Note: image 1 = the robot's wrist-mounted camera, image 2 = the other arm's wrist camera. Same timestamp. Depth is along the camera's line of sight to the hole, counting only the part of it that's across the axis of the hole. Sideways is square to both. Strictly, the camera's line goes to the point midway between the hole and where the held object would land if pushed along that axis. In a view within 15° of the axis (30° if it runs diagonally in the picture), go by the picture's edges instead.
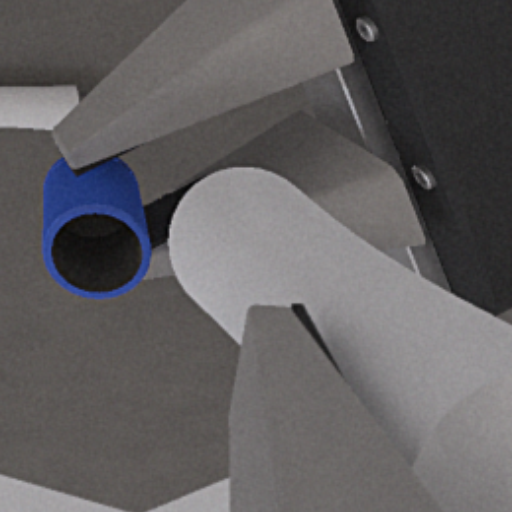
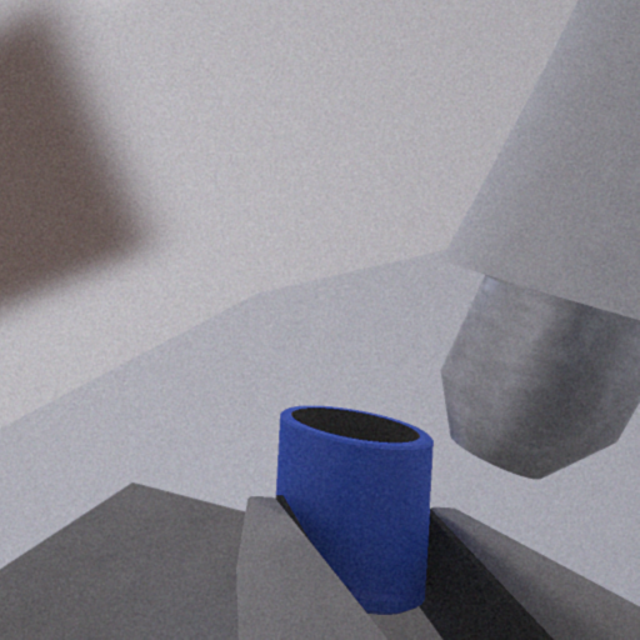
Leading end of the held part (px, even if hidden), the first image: (209, 211)
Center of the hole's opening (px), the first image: (96, 253)
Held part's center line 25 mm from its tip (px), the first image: (256, 254)
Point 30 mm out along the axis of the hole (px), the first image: (106, 361)
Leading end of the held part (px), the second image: (494, 454)
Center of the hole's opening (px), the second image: (352, 423)
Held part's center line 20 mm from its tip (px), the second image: (577, 294)
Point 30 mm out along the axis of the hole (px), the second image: (362, 234)
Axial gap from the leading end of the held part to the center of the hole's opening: 3.9 mm
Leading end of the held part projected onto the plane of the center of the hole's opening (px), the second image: (492, 488)
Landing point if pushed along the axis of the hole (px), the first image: (205, 200)
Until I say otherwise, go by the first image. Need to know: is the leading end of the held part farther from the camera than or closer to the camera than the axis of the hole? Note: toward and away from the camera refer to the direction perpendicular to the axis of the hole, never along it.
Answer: Closer
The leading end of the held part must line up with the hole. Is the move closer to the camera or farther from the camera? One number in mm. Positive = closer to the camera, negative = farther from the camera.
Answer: -7.9
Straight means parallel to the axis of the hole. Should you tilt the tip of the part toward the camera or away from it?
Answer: toward
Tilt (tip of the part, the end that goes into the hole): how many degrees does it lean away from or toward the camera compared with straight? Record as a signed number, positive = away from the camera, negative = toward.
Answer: 15°
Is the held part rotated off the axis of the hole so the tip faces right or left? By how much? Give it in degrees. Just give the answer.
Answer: 9° left
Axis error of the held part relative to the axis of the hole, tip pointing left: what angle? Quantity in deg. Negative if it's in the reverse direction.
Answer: 9
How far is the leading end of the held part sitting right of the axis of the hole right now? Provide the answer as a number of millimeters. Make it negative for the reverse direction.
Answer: 22.2
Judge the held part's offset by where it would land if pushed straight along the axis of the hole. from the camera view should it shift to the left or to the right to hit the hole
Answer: to the left
